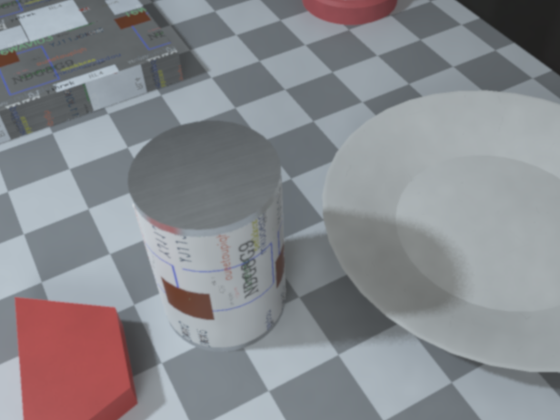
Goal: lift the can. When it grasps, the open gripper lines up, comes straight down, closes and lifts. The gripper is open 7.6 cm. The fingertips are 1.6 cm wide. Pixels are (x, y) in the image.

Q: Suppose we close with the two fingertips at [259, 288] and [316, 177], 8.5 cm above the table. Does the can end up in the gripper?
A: No
